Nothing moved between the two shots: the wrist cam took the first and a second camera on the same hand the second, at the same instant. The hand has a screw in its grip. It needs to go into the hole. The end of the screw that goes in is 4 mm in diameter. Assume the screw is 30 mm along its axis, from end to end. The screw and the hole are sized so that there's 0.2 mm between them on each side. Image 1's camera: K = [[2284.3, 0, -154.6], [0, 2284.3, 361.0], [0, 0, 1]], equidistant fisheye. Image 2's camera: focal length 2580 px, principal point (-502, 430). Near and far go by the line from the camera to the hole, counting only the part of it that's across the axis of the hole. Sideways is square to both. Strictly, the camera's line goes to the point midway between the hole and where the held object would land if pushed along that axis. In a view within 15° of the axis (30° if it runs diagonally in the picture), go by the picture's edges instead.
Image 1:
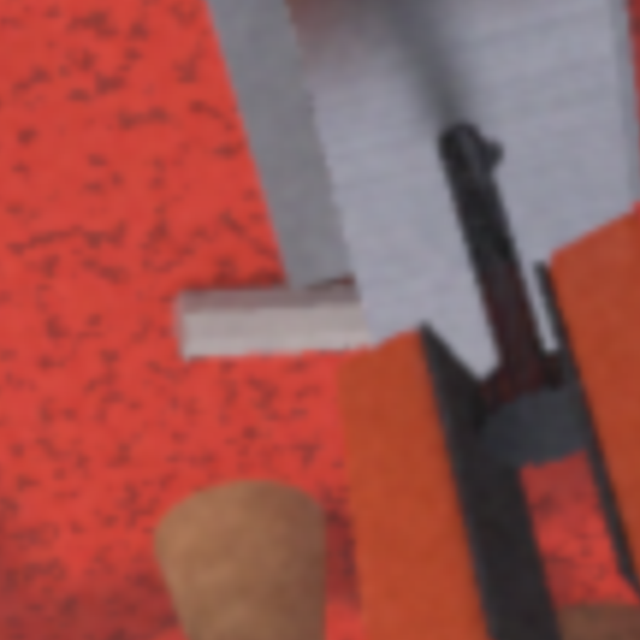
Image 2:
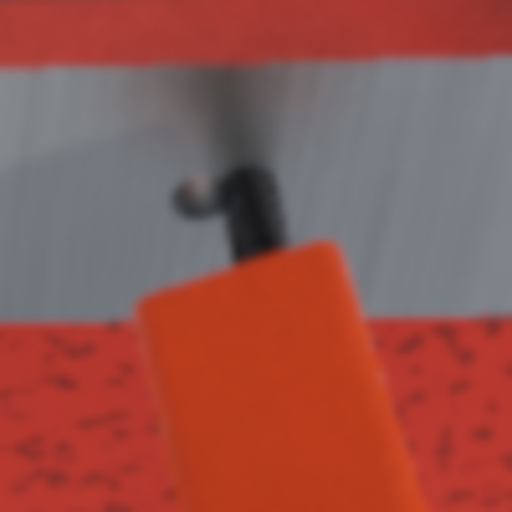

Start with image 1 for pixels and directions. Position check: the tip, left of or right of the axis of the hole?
left

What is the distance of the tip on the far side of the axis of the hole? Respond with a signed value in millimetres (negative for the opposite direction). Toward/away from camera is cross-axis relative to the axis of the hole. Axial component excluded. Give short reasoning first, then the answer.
Image 1: tip at (458, 138), hole at (479, 156)
Image 2: tip at (247, 184), hole at (202, 198)
Let g be the gap along the axis, d the offset away from image 1's camera, and s the offset to the right in image 1
s ≈ -1.2 mm
In image 1 it looks -1.9 mm out along the axis: 0.74 g + 0.68 d = -1.9
In image 2 it looks 3.2 mm across the axis (right is positive): -0.99 d - 0.16 s = 3.2
Solving: g = 0.2 mm, d = -3.0 mm
Answer: -3.0

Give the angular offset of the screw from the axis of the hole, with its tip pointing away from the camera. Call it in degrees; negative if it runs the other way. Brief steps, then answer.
Tip at (458, 138)
20 mm back along its center line: (513, 326)
If it were straight, that would be at (516, 324)
The difference has a component of 1.8 px farther from the camera
At about 8.24 px/mm, that's 1.8 / 8.24 = 0.2 mm
Its rear end leans asin(0.2 / 20) = 1° that way, so its tip points closer to the camera
Answer: -1
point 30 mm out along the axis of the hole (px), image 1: (568, 444)
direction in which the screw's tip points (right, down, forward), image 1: [-0.04, -0.77, 0.64]
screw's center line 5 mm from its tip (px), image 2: (256, 233)
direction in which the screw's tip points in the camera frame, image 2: [0.07, -0.74, 0.67]
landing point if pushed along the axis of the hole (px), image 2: (247, 182)
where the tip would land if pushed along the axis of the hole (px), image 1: (458, 136)

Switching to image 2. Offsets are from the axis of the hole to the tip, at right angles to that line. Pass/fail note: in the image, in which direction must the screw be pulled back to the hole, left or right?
Left
